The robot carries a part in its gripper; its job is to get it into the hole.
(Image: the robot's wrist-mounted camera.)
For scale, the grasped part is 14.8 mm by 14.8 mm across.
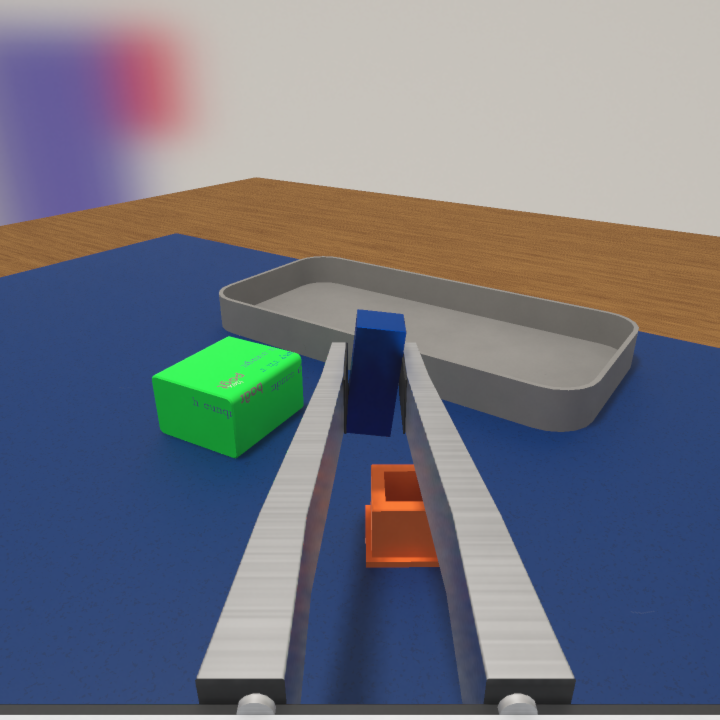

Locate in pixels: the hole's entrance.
(409, 485)

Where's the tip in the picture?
(367, 423)

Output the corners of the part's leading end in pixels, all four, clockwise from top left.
(345, 409), (388, 414), (390, 437), (344, 433)

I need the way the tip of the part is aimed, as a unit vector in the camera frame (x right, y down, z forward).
[-0.11, 0.90, 0.43]

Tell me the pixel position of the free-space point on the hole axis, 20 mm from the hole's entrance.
(410, 436)

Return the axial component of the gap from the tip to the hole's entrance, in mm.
22.6 mm

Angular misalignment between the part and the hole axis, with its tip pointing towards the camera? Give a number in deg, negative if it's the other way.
1

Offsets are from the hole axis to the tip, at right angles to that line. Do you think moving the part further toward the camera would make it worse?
No

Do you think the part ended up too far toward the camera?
No

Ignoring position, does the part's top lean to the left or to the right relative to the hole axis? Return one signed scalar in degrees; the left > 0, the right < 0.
-6

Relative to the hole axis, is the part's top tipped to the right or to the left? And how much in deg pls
Right, 6 deg
